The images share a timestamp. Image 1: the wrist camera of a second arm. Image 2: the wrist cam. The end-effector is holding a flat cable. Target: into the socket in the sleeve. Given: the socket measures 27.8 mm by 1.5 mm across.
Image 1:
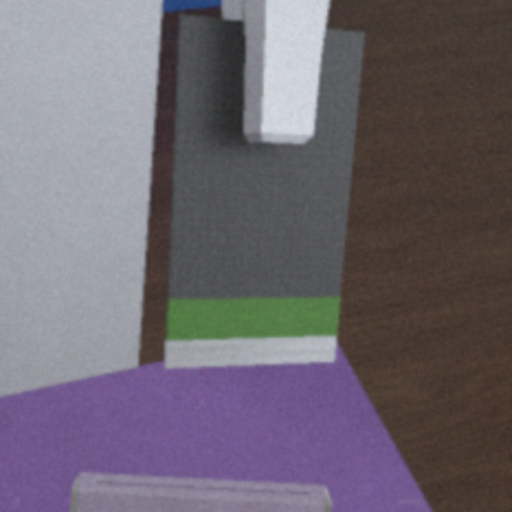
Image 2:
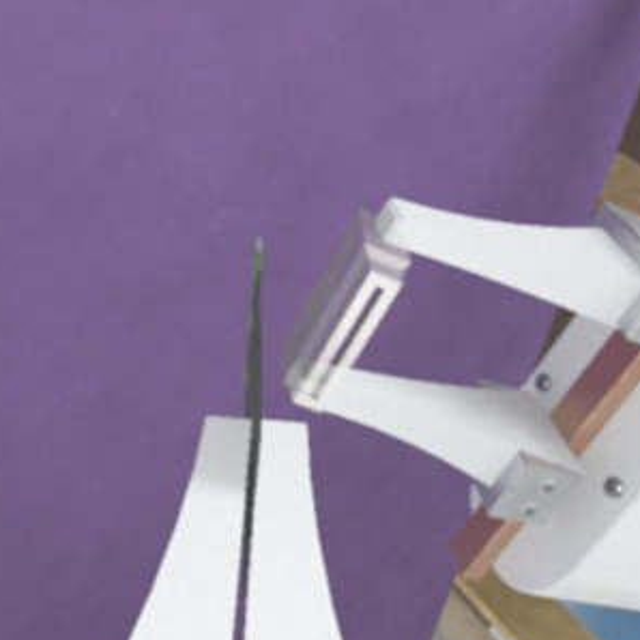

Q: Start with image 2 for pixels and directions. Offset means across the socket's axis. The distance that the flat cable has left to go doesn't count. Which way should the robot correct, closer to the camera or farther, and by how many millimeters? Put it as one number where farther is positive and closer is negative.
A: +15.3 mm

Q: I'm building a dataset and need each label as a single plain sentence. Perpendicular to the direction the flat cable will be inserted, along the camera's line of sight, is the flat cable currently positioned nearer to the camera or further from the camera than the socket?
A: It is positioned nearer to the camera.

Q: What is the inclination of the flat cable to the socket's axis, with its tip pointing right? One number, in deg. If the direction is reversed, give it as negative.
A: -3

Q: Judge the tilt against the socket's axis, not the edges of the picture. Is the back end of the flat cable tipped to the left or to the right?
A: right

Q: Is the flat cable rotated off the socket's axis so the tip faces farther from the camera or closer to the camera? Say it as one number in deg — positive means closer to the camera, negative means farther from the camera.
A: +1

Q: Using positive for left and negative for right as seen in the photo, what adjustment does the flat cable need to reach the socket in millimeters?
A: -16.4 mm

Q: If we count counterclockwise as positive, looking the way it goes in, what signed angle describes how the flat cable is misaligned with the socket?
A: 21°

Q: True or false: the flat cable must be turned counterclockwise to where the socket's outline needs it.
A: False

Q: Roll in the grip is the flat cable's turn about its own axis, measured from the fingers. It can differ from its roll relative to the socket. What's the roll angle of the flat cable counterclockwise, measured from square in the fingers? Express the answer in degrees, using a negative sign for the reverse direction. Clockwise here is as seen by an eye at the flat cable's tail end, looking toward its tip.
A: 0
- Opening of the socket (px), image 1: [202, 486]
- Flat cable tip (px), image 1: [251, 363]
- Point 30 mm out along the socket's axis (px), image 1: [214, 253]
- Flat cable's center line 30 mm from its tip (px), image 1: [266, 157]
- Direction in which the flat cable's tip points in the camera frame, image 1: [-0.05, 0.96, 0.27]
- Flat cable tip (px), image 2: [253, 309]
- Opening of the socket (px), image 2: [345, 345]
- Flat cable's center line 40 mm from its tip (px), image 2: [251, 477]
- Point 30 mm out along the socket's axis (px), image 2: [353, 452]
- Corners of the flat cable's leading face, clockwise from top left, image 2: [256, 240], [261, 240], [250, 373], [245, 373]
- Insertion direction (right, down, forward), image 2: [0.03, -0.44, 0.90]
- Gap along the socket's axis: 12.1 mm
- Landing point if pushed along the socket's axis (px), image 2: [256, 274]
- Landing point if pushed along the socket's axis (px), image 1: [246, 441]

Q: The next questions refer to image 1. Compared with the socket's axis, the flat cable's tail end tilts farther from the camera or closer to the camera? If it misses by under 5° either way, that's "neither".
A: neither
